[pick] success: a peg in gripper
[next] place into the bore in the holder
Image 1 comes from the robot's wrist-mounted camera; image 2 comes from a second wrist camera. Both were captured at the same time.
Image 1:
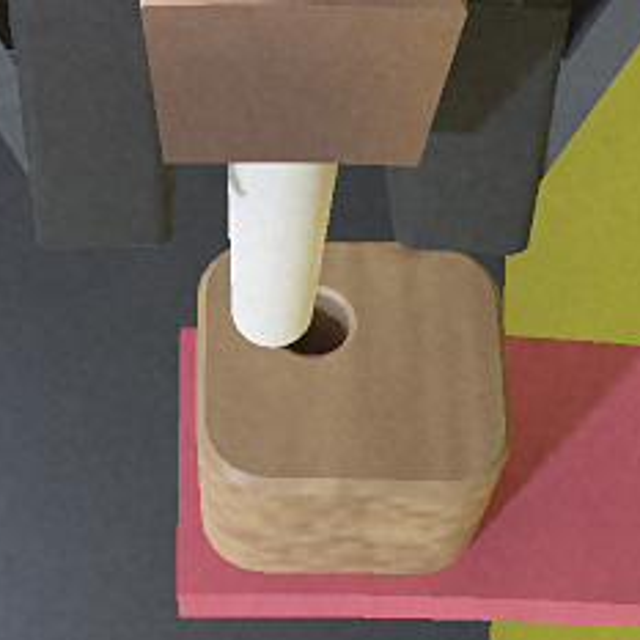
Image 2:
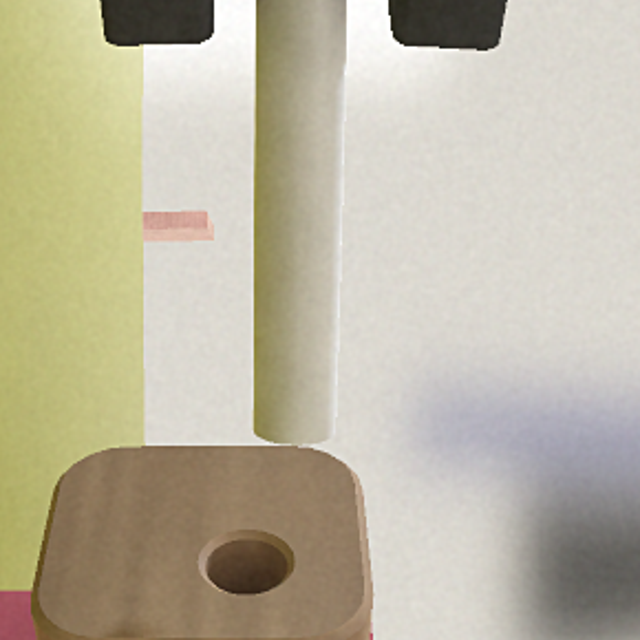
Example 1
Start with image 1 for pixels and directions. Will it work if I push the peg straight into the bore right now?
No. Tilt the peg's rear end 14° away from the camera, pivoting on its tip. Shift the peg 3.5 mm right and 5.1 mm away from the camera. Then guide it straight in.
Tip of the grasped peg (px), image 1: [272, 309]
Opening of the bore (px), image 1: [312, 321]
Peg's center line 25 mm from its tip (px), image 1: [279, 203]
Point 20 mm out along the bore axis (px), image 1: [325, 194]
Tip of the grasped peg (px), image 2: [294, 430]
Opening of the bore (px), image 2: [246, 561]
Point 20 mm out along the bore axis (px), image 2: [243, 353]
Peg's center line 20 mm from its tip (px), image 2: [298, 181]
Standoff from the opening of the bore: 9.8 mm
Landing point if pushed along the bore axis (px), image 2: [292, 523]
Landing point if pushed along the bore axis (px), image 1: [269, 365]
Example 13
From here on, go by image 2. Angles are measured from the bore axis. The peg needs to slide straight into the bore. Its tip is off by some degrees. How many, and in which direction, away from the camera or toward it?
14 degrees, toward the camera.
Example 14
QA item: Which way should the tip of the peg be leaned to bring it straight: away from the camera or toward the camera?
The tip should be leaned 14° away from the camera.
